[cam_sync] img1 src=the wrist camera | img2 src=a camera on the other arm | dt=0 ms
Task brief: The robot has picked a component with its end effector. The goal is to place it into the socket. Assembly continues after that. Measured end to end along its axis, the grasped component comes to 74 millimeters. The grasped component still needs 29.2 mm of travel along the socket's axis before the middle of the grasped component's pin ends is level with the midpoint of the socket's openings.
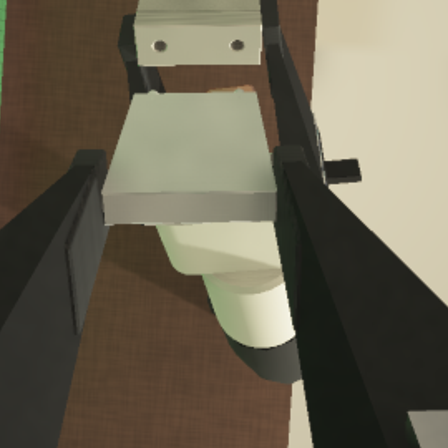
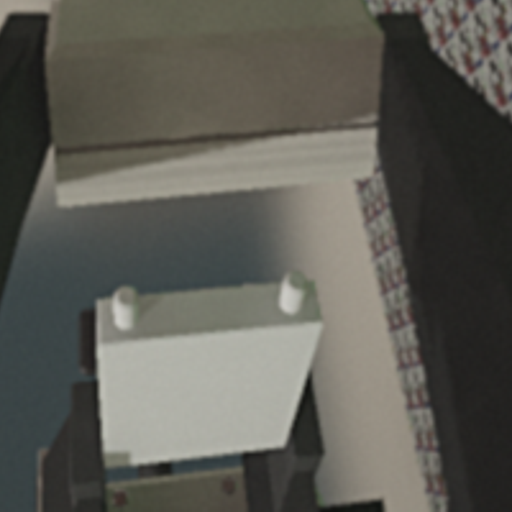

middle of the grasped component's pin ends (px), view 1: (196, 94)
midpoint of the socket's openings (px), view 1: (198, 46)
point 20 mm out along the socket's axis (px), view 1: (196, 77)
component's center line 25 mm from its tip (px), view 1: (194, 123)
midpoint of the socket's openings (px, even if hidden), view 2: (212, 153)
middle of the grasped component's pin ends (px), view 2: (212, 288)
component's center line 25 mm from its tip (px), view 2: (205, 347)
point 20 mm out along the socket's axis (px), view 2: (212, 247)
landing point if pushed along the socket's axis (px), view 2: (211, 155)
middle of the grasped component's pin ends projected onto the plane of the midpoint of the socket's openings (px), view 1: (198, 46)
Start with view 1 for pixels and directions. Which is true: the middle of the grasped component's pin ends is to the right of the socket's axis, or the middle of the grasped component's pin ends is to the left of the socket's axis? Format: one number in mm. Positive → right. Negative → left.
0.1
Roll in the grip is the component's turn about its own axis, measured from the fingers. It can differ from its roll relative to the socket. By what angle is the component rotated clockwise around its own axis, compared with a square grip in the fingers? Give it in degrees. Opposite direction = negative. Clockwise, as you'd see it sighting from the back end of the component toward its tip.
0.0
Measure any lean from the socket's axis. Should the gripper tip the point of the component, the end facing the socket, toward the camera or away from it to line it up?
Toward the camera
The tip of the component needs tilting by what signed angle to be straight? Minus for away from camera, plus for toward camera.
+18.8°
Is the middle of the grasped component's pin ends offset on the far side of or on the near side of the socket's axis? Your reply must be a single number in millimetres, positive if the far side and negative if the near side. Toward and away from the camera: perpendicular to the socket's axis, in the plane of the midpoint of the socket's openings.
0.3
